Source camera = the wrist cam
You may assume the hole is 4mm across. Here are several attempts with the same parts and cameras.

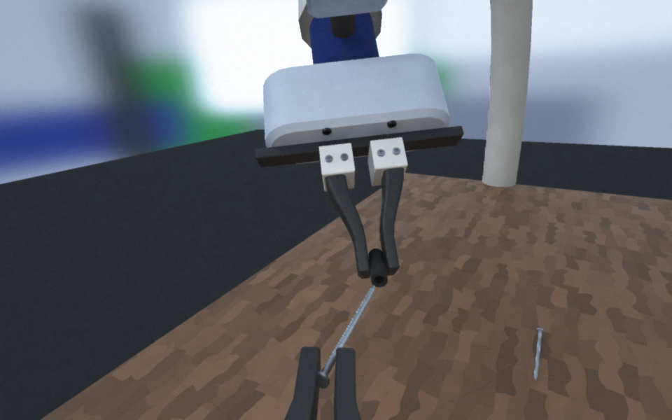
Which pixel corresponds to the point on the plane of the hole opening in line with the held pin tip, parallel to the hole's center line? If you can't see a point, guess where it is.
[373, 272]

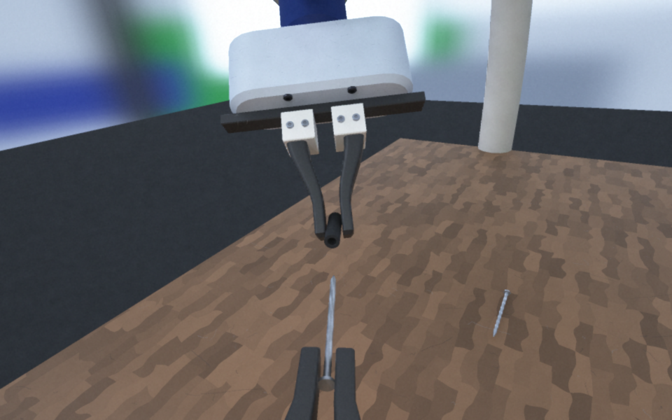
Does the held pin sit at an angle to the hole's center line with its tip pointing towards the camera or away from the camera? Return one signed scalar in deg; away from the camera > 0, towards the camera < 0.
1
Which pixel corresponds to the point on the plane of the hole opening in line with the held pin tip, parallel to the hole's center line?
[337, 247]

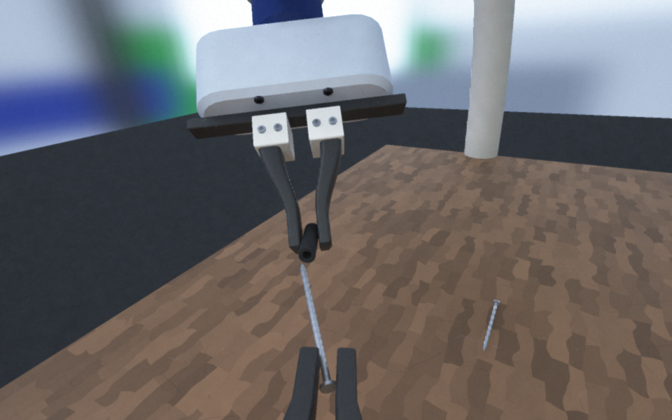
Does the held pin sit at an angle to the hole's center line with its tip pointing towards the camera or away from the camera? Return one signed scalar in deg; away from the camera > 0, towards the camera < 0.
-7
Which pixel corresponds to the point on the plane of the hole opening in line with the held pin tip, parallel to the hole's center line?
[304, 250]

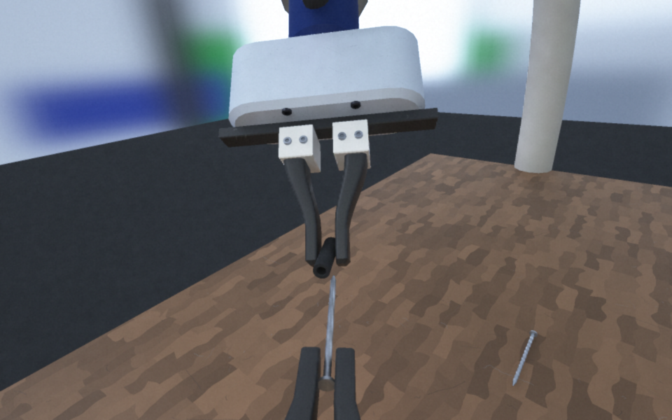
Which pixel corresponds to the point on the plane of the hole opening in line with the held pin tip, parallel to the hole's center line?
[334, 272]
